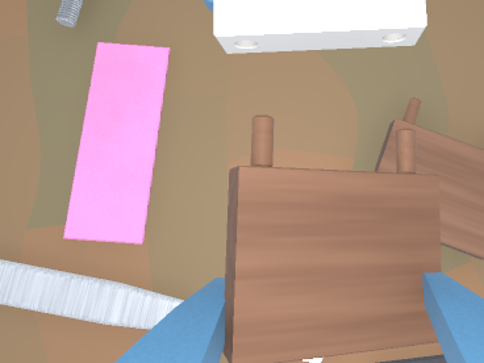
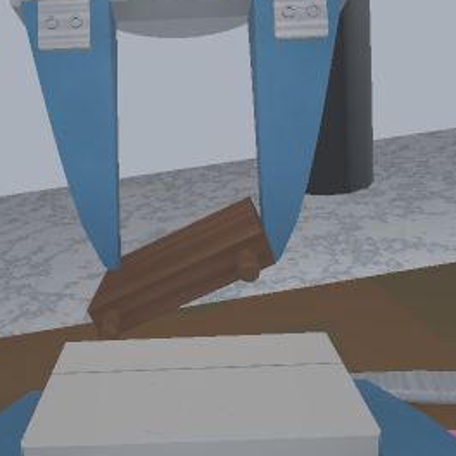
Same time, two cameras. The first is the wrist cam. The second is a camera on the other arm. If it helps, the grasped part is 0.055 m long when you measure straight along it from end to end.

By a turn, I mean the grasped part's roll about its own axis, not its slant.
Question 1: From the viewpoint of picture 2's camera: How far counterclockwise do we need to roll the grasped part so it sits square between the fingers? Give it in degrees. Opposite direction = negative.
-24
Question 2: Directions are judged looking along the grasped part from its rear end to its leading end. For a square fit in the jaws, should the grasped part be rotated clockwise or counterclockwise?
counterclockwise
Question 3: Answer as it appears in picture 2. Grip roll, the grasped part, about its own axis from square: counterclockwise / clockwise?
counterclockwise
